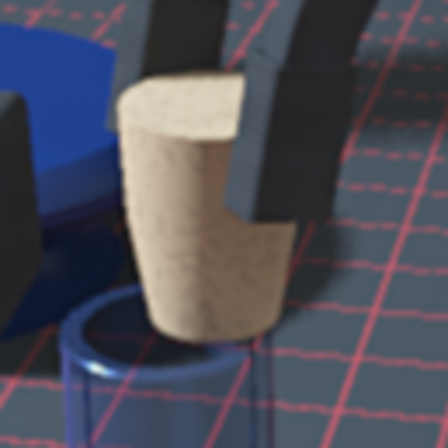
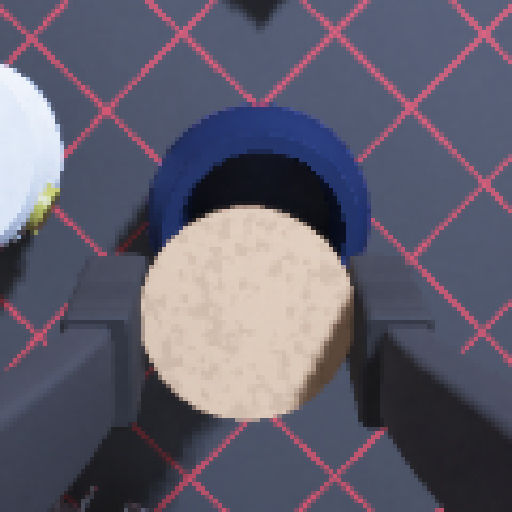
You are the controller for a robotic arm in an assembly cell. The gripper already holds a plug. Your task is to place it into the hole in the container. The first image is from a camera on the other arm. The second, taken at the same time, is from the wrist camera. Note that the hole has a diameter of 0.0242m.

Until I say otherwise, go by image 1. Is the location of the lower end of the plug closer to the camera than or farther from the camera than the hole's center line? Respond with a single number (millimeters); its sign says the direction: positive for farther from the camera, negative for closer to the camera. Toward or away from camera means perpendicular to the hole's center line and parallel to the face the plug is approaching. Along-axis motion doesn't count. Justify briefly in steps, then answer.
Leading end at (215,312), hole at (167,327)
Gap along the axis ≈ 1.4 mm
Pushed straight in, it lands at (216,320)
Its miss has a component of 4.8 px farther from the camera
Scale that way ≈ 3.26 px/mm
Offset = 4.8 / 3.26 = 1.5 mm
Answer: 1.5

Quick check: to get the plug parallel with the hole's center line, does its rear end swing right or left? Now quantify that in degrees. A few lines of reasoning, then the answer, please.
Leading end at (215,312)
30 mm back along its center line: (211,115)
If it were straight, that would be at (211,115)
The difference has a component of 0.0 px left
At about 7.41 px/mm, that's 0.0 / 7.41 = 0.0 mm
Its rear end leans asin(0.0 / 30) = 0° that way
Answer: 0°
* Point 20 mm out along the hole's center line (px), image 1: (163,197)
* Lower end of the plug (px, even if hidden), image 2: (247,281)
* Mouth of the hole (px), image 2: (261,234)
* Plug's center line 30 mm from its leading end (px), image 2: (247,313)
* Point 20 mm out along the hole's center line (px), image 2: (263,247)
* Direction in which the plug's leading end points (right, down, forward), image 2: [0.00, -0.17, 0.99]
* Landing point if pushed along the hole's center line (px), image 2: (247,280)

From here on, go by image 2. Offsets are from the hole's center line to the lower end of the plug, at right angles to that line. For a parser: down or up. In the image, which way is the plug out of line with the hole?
down

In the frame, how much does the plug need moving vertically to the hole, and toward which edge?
6.6 mm, toward the top edge
